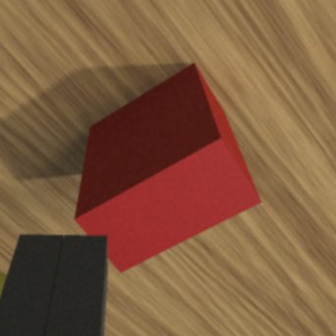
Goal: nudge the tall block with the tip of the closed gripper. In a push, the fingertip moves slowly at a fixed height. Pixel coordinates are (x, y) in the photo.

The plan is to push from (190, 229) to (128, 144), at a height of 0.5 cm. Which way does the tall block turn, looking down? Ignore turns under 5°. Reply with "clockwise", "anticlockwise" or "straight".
clockwise
